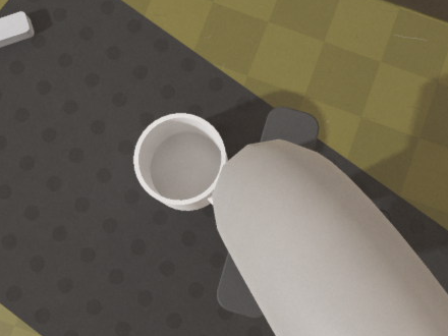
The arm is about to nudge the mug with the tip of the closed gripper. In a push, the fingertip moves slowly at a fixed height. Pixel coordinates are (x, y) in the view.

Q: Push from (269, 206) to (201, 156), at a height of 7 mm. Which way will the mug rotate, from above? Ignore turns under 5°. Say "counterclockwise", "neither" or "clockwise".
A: counterclockwise

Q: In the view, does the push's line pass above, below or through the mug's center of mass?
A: Above it

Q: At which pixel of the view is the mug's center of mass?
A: (189, 170)

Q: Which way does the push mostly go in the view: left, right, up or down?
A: left
